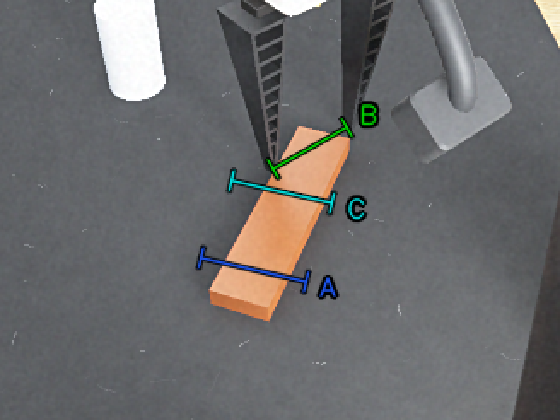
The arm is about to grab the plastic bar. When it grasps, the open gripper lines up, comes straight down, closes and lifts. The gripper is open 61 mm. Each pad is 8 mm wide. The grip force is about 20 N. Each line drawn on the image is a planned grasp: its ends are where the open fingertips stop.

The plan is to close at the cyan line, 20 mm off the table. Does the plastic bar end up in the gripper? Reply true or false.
false
